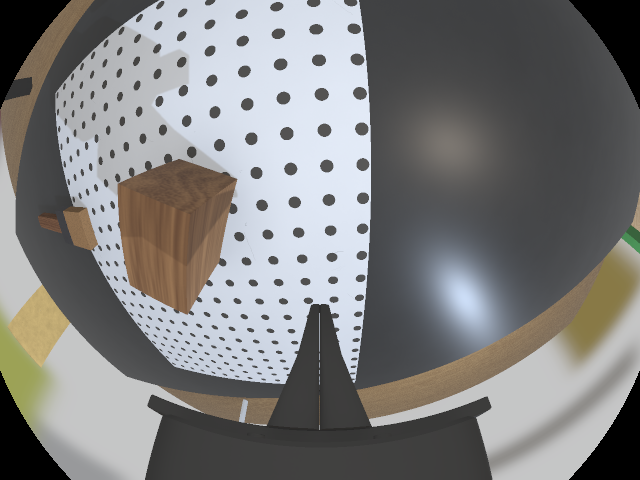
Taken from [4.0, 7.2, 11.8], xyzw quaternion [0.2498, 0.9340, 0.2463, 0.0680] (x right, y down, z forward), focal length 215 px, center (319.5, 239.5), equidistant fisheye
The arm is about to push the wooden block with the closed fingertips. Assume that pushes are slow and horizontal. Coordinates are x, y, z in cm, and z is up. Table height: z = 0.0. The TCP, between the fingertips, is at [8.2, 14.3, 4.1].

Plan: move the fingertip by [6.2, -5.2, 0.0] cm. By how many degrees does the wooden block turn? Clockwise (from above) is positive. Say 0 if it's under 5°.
24
